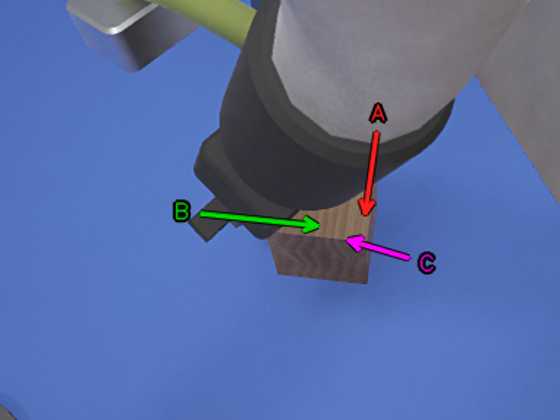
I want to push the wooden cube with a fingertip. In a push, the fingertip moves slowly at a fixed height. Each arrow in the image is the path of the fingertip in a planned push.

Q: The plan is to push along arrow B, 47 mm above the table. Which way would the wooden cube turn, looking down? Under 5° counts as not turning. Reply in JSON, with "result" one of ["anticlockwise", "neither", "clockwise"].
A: {"result": "anticlockwise"}
